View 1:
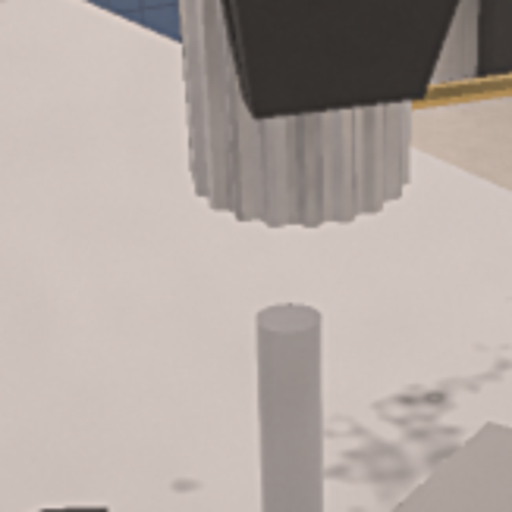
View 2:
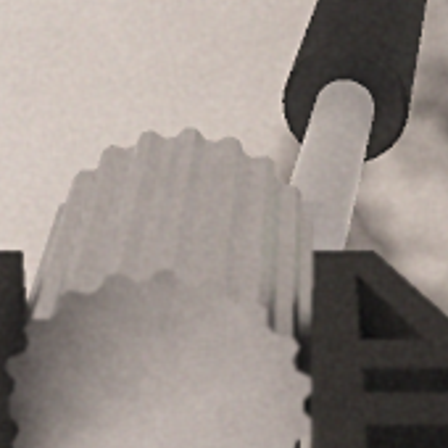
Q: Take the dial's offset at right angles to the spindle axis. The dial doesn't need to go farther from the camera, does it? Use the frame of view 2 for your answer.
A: Yes, it does.

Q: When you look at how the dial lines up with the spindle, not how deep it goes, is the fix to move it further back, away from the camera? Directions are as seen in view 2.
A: Yes

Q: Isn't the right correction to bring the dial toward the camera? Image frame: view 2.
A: No

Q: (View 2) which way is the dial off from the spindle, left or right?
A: left

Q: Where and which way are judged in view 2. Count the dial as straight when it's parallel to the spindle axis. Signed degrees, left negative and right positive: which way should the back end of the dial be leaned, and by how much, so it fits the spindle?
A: -7°

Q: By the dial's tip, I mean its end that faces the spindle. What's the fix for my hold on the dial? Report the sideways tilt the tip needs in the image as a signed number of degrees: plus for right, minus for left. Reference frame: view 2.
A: 7°

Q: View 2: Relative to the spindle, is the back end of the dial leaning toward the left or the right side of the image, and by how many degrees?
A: Toward the right side, 7 degrees
